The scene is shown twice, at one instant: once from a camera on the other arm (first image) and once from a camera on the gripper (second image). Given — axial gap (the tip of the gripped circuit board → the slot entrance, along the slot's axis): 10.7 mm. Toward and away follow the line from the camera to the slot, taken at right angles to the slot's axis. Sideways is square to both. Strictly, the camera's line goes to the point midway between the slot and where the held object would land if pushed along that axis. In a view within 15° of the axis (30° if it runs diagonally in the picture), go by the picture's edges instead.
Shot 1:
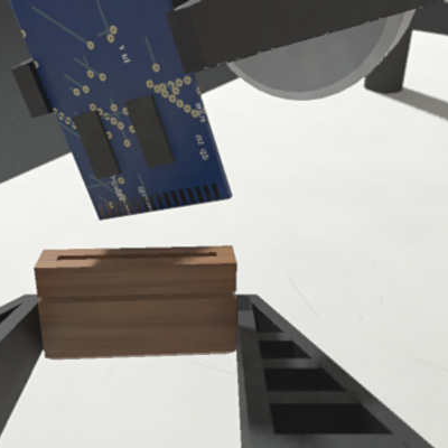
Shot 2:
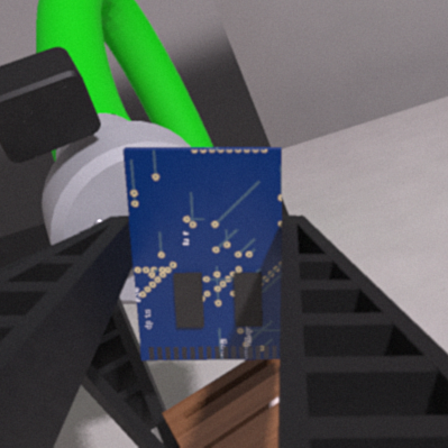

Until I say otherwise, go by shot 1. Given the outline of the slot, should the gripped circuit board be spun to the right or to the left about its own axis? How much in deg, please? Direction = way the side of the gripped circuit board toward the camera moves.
right, 28.7°
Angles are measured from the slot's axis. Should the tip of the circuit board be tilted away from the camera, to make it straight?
Yes
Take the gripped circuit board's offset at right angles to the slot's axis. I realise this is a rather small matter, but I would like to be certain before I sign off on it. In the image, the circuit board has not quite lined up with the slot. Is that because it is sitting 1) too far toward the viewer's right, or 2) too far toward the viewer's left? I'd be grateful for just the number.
1
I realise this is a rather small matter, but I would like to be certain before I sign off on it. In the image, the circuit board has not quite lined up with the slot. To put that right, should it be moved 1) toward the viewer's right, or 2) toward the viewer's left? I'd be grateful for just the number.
2
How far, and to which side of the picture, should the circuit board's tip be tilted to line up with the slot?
17.6° to the left
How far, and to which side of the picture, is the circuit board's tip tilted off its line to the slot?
17.6° to the right
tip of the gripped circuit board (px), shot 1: (162, 209)
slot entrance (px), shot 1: (137, 256)
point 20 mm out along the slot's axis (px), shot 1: (133, 168)
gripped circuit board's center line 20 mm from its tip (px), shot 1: (130, 121)
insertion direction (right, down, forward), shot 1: [-0.01, 0.92, 0.40]
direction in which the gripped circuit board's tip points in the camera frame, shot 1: [0.30, 0.88, 0.38]
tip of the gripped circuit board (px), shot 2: (212, 358)
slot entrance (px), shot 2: (245, 376)
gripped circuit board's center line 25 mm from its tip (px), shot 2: (208, 267)
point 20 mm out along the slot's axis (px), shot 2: (220, 316)
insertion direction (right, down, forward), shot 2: [0.27, 0.86, 0.42]
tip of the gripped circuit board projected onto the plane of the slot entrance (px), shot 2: (226, 389)
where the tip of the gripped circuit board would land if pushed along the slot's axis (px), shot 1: (163, 254)
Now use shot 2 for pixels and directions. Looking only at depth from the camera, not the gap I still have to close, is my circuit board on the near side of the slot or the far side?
It's on the near side.
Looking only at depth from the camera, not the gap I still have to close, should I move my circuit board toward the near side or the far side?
Toward the far side.
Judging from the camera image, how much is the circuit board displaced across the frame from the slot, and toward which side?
6 mm toward the left
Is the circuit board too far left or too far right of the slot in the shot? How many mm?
Left, 6 mm
